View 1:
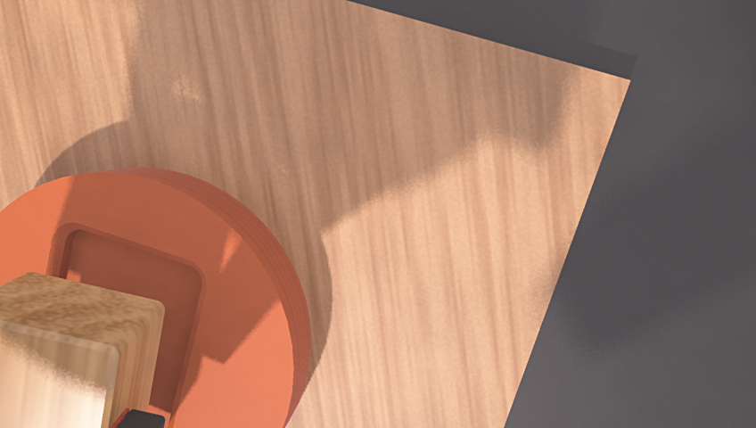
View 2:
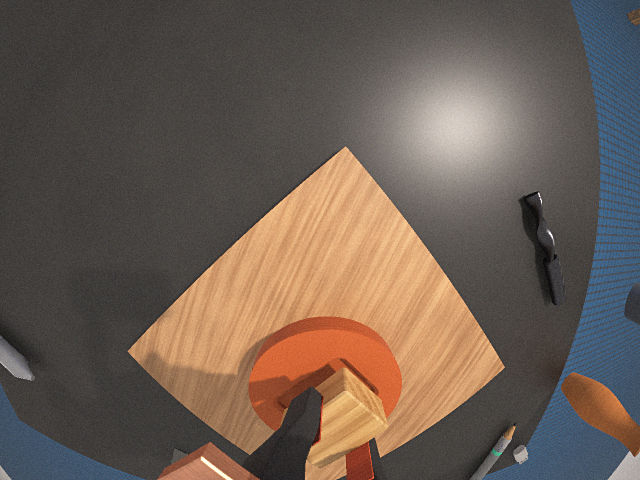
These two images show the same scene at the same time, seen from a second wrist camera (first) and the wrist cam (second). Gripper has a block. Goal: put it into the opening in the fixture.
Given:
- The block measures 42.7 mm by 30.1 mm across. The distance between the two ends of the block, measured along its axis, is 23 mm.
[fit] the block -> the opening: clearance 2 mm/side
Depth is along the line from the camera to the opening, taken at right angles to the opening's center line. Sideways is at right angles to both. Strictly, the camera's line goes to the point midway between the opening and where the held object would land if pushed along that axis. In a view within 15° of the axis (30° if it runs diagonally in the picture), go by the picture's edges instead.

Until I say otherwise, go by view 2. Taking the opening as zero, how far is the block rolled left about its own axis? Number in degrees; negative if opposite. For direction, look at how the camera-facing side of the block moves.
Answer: 2.4
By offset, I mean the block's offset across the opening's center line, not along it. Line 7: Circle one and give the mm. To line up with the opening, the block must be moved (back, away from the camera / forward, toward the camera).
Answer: Back, away from the camera, 2.4 mm
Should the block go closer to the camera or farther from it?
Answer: Farther
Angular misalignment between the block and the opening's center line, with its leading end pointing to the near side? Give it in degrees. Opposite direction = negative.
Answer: -7.2
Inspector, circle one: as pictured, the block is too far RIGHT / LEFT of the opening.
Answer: Right
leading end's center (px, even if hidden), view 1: (84, 375)
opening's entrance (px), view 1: (111, 343)
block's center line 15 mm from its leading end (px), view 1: (45, 412)
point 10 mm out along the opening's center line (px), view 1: (83, 361)
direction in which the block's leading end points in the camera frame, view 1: [0.01, -0.21, 0.98]
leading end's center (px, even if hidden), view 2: (332, 406)
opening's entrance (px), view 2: (325, 399)
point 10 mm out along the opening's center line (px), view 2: (326, 411)
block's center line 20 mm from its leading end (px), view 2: (331, 430)
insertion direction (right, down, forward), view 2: [-0.03, -0.16, 0.99]
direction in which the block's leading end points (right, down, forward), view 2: [0.04, -0.05, 1.00]
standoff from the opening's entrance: 8.9 mm
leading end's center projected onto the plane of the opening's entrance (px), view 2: (331, 396)
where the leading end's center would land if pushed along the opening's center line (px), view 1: (108, 359)
